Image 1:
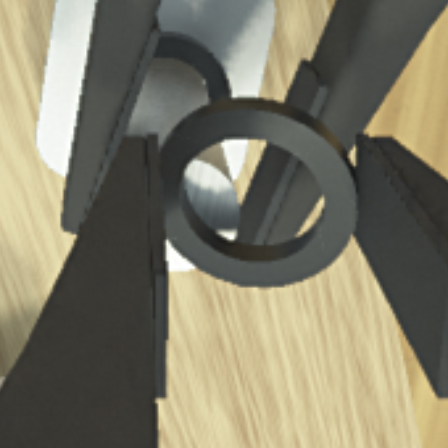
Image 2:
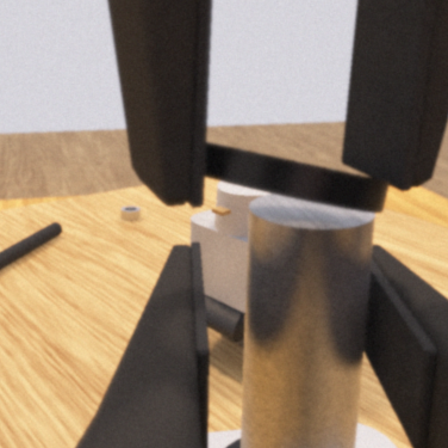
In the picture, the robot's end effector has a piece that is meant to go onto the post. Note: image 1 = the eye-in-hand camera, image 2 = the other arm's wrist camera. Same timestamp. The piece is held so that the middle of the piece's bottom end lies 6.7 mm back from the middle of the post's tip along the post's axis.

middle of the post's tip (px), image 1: (178, 215)
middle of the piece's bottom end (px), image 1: (254, 186)
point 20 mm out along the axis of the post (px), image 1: (187, 280)
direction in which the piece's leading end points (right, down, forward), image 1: [0.24, -0.39, 0.89]
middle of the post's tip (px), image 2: (311, 208)
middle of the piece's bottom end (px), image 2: (274, 188)
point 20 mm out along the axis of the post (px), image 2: (318, 88)
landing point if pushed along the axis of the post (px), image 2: (272, 231)
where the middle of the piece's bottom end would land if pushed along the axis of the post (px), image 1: (247, 168)

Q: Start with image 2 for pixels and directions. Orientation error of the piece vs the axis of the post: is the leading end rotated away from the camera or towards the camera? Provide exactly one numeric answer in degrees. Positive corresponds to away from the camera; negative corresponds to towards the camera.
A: -13

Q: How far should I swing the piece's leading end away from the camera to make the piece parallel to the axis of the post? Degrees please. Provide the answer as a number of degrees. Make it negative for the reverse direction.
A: 13

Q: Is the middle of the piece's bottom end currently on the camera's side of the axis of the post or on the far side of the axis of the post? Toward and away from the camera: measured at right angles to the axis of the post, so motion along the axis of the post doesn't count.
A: camera's side

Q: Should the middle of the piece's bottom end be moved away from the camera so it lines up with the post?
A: yes

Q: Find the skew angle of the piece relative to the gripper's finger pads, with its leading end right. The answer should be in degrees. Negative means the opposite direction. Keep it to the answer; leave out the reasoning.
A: -14

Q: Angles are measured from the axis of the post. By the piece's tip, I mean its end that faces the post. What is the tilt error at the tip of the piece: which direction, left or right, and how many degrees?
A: Left, 10°

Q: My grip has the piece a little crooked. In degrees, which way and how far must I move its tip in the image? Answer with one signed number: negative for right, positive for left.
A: -10°

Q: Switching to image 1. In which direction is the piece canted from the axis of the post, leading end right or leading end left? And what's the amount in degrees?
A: right, 16°

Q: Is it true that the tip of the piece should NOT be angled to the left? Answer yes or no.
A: no
